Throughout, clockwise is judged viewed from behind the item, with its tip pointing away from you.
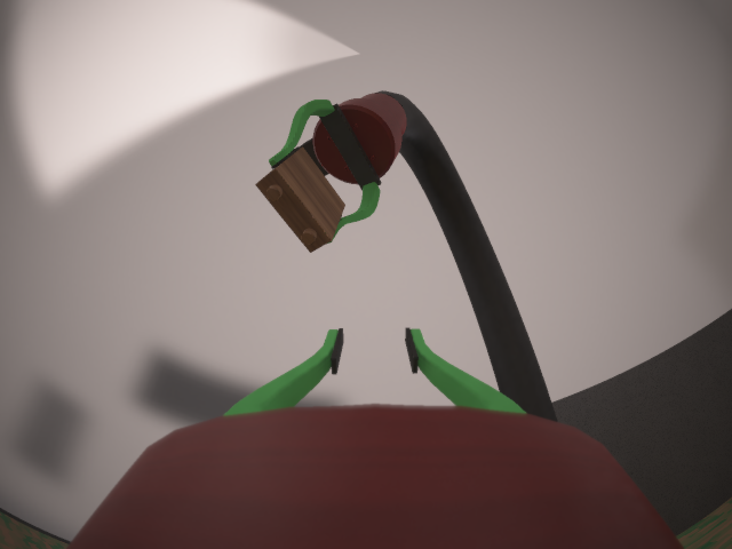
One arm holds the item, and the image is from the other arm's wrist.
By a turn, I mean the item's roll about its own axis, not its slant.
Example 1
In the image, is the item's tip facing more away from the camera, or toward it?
toward
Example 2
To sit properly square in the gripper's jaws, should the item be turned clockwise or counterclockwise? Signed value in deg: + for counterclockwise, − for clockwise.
6
